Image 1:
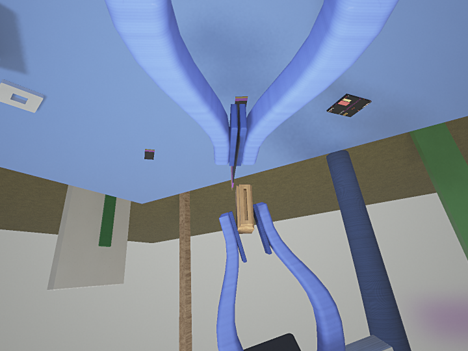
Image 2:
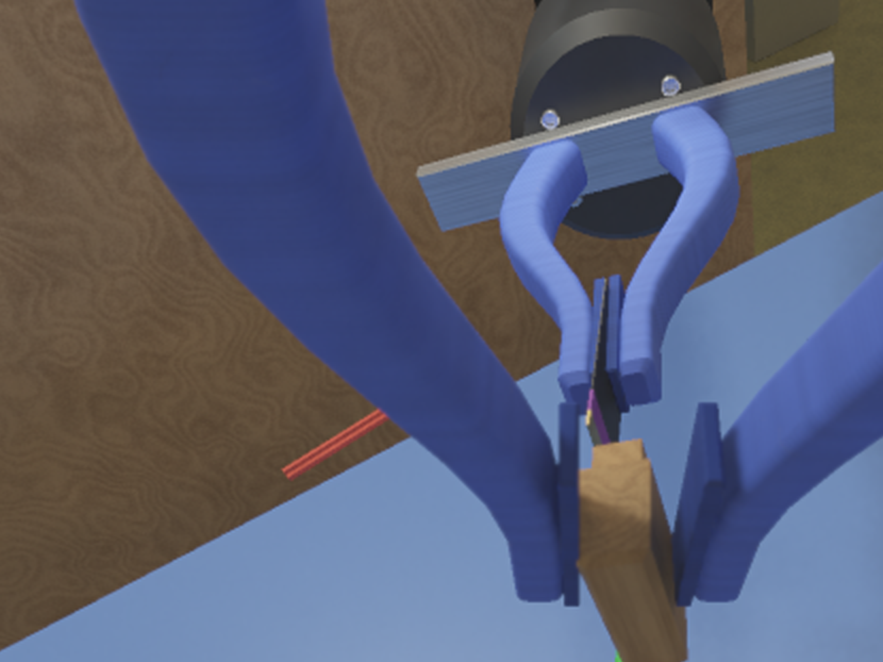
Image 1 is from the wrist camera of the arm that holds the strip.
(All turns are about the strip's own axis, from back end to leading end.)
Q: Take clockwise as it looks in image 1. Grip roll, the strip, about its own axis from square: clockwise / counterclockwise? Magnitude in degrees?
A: 0 degrees
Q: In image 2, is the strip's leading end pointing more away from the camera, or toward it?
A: toward
